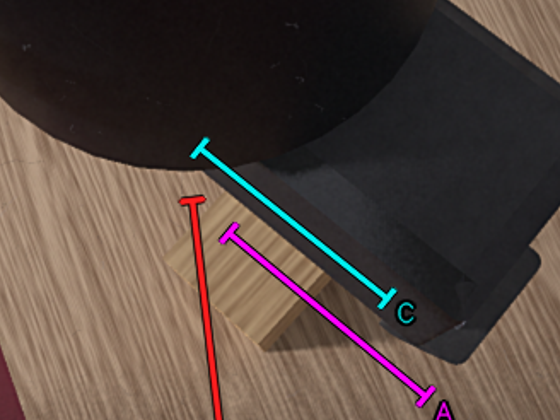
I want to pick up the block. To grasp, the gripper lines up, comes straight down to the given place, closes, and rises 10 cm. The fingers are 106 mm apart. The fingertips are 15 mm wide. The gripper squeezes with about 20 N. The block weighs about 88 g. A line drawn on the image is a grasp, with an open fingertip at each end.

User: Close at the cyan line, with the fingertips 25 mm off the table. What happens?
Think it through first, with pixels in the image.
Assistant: Open fingertips: (199, 148) and (387, 298)
Way in: clear.
The fingers overlap it by 25 mm from their tips.
Width at the pads: 51 mm
Once gripped, the pads press on it head-on.
Weight: about 88 g
Center of mass: (261, 258), 23 mm horizontally from the middle of where it's gripped
The pads can hold that.
Answer: It's held firmly, and lifts cleanly.
